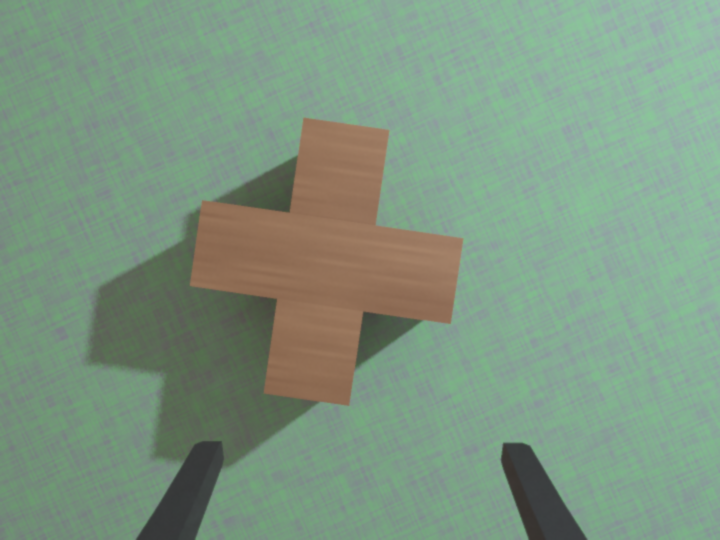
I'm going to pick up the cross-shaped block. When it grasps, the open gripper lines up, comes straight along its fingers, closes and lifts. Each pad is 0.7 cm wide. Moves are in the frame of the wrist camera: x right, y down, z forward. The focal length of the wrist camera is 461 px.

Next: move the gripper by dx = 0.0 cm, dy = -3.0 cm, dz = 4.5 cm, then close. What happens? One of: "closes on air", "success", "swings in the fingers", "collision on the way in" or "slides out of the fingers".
success

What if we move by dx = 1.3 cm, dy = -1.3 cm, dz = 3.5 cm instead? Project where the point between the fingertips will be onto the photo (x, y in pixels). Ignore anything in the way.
[404, 364]
